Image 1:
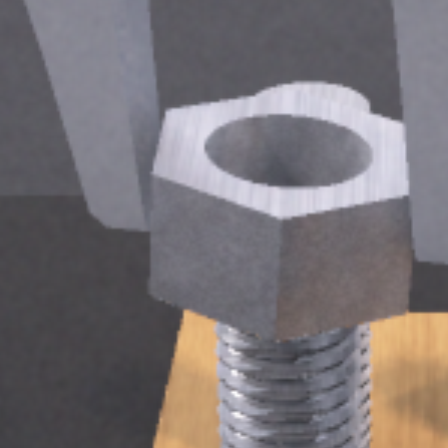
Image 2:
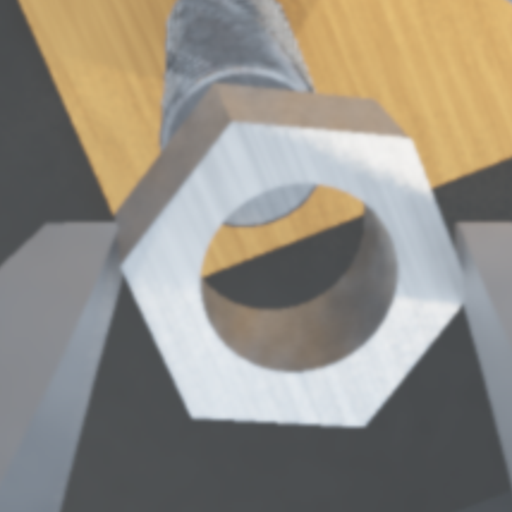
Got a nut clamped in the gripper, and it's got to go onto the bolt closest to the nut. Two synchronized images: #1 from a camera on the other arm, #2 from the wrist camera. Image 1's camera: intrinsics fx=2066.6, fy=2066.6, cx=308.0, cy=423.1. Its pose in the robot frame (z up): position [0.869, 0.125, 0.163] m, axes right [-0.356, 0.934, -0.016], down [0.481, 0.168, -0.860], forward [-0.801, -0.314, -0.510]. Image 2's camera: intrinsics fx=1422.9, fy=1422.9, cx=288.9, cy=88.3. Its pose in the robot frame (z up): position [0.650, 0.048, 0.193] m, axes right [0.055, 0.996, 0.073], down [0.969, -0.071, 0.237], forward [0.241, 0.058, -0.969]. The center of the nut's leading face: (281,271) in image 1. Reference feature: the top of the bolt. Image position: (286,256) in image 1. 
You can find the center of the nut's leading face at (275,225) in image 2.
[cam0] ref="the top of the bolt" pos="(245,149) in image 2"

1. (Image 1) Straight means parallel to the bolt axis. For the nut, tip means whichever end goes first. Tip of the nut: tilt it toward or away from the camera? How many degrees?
Toward, 2°

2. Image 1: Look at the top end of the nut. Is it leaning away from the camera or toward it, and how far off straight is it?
Toward the camera, 2 degrees

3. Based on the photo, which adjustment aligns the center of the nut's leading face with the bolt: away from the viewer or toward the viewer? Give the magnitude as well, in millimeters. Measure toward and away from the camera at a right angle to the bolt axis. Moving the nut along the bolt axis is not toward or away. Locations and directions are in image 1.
Away, 7.2 mm

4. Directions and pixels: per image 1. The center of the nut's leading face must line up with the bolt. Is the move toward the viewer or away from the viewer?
Away

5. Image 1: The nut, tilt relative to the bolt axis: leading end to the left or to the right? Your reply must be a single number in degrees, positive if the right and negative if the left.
-4

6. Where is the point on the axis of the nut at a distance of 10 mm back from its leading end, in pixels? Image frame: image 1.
(287,183)

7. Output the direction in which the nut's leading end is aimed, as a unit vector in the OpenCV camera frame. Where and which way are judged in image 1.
[-0.06, 0.84, 0.54]

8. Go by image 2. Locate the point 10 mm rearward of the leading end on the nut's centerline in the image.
(293,264)

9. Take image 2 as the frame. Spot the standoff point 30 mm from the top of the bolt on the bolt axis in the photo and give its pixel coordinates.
(263,267)

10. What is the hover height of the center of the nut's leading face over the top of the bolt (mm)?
1.9 mm

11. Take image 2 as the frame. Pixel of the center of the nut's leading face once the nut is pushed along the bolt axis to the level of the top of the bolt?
(274,218)

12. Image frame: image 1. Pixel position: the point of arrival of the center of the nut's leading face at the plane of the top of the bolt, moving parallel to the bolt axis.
(282,287)

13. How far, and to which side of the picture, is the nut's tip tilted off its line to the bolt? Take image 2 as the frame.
5° to the left
